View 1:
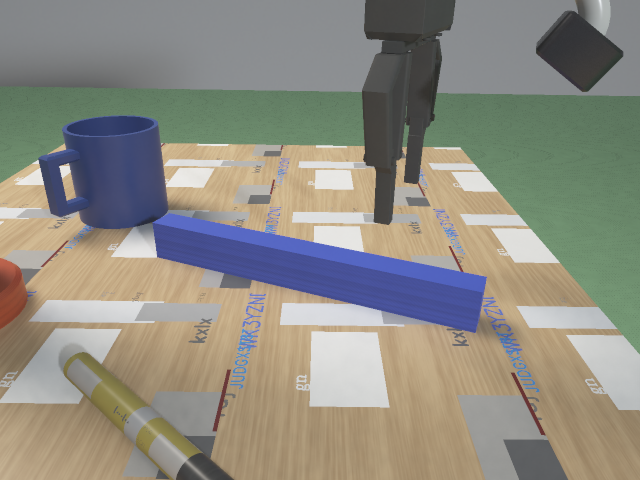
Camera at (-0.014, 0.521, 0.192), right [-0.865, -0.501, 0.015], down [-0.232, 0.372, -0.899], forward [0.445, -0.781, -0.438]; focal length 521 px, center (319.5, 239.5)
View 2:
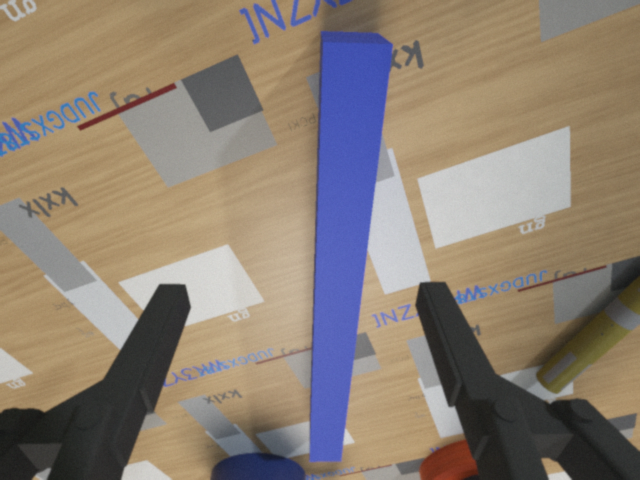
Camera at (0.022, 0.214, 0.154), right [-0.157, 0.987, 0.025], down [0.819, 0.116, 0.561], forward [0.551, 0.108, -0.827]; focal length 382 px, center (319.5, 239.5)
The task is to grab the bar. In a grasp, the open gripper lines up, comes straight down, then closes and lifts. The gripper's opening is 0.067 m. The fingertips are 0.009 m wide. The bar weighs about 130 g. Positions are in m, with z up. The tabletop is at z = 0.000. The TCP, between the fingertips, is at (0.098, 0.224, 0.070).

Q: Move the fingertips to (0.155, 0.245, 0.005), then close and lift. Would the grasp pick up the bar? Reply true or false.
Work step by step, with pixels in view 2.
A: Open fingertips: (266, 297) and (394, 296)
Their height above the table: 0.005 m
Way in: clear.
The fingers overlap it by 0.024 m from their tips.
Width at the pads: 0.019 m
Once gripped, the pads press on it head-on.
Weight: about 130 g
Center of mass: (333, 309), 0.000 m horizontally from the middle of where it's gripped
The pads can hold that.
Answer: true
